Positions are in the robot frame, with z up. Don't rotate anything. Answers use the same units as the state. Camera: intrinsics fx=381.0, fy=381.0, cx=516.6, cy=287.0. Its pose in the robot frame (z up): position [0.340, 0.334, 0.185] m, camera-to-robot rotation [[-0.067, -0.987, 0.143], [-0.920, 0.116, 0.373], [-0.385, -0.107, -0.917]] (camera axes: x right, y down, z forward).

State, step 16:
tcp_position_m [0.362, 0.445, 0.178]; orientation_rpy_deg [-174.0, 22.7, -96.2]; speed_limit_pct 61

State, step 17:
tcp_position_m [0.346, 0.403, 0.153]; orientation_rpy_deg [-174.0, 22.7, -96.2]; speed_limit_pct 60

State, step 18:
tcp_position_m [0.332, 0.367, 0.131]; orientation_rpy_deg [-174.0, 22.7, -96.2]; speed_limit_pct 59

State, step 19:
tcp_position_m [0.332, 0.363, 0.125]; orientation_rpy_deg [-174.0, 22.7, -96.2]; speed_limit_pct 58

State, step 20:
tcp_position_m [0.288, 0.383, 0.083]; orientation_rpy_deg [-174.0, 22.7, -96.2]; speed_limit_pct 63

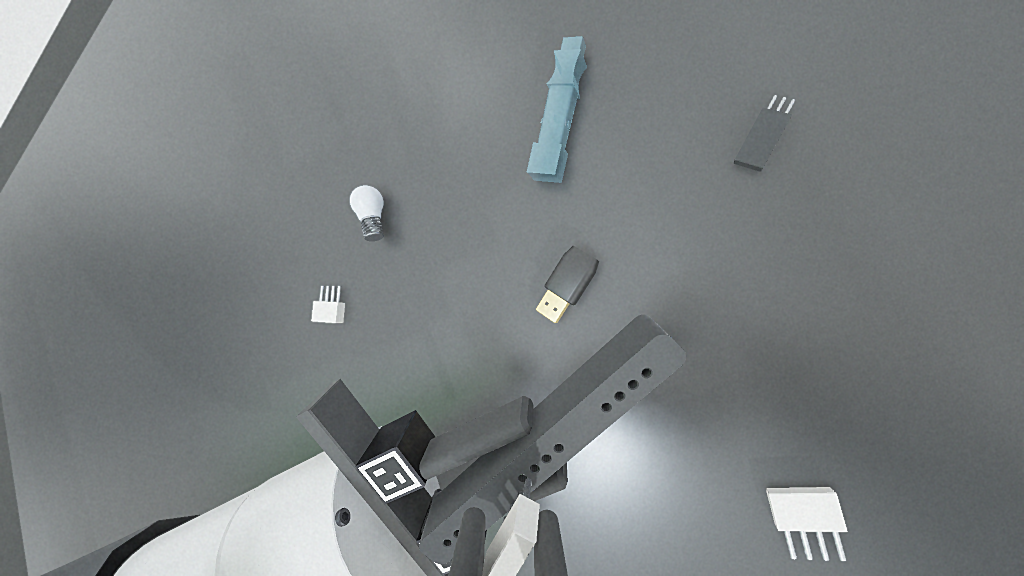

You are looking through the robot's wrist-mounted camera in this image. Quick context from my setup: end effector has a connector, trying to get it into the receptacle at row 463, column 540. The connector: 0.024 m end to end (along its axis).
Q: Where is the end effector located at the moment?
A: [0.288, 0.383, 0.083]
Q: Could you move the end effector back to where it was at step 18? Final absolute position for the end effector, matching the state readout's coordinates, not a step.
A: [0.332, 0.367, 0.131]
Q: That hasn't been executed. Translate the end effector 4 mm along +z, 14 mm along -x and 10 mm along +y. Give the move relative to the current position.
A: [-0.014, 0.010, 0.004]
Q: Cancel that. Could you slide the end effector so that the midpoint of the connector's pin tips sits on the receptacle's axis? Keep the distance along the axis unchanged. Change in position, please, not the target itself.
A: [0.011, -0.009, 0.001]
